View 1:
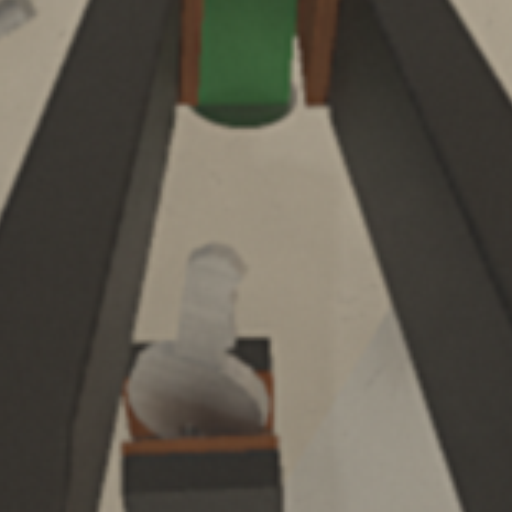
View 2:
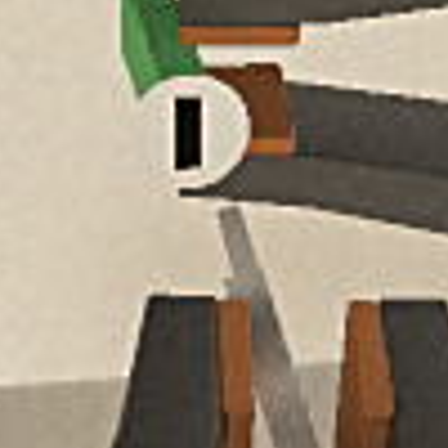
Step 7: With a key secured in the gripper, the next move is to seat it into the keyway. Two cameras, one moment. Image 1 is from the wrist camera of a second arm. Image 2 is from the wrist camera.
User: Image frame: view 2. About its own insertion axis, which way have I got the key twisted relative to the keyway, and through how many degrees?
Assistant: Counterclockwise, through 18 degrees.

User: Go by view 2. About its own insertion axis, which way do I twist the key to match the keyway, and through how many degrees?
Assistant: Clockwise, through 18 degrees.

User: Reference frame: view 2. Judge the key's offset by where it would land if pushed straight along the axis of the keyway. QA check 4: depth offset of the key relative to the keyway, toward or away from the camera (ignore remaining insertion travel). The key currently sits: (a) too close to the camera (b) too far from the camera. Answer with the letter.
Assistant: a

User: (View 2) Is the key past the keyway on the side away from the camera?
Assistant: No

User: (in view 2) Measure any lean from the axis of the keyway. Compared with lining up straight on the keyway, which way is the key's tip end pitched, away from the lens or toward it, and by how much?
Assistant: Away from the lens, 5°

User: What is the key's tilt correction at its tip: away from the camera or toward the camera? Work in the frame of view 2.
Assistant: The tip needs 5° toward the camera.

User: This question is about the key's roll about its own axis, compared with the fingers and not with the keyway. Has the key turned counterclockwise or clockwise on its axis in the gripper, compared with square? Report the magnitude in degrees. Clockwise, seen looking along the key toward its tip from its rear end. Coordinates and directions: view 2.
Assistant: 19° counterclockwise

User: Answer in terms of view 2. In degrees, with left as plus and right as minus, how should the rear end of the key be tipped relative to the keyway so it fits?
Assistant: -3°
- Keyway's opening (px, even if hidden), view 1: [240, 92]
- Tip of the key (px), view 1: [221, 250]
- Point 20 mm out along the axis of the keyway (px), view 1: [233, 209]
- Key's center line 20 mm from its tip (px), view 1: [206, 343]
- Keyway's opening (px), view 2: [188, 133]
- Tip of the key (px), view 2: [236, 231]
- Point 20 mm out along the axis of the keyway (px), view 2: [218, 211]
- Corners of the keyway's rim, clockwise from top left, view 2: [174, 96], [201, 95], [200, 168], [174, 170]
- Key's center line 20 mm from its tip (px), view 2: [261, 319]
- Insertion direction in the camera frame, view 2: [-0.16, -0.53, 0.83]
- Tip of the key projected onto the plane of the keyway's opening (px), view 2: [193, 122]
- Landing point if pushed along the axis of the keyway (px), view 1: [230, 94]
